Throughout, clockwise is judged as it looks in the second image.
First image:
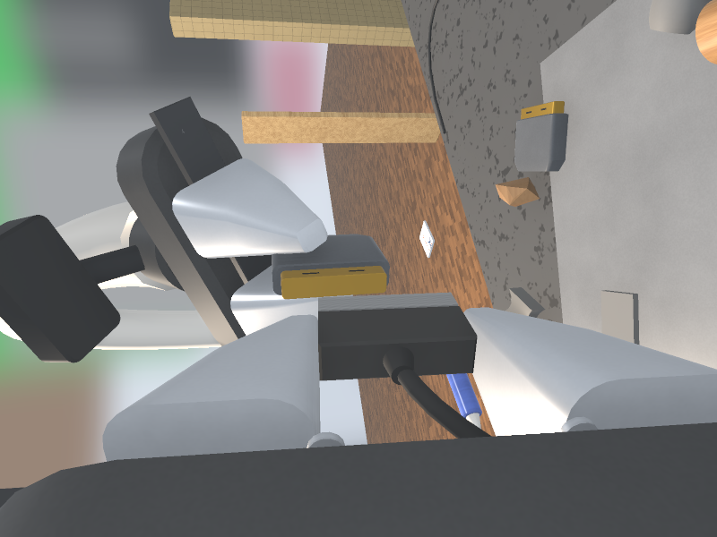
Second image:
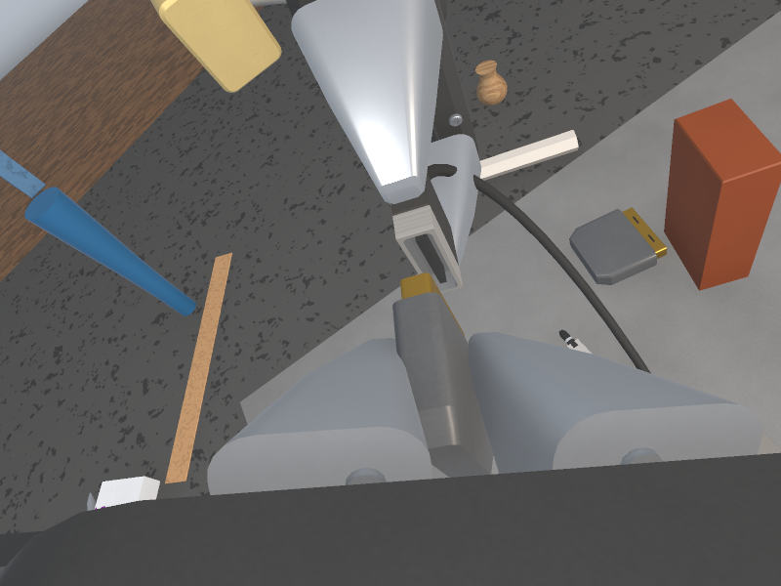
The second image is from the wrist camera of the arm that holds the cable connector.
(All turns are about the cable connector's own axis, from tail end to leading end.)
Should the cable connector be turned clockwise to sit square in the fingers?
yes
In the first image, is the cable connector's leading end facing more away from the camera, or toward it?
toward
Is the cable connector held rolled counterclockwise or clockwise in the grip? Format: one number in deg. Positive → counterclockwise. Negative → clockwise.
22
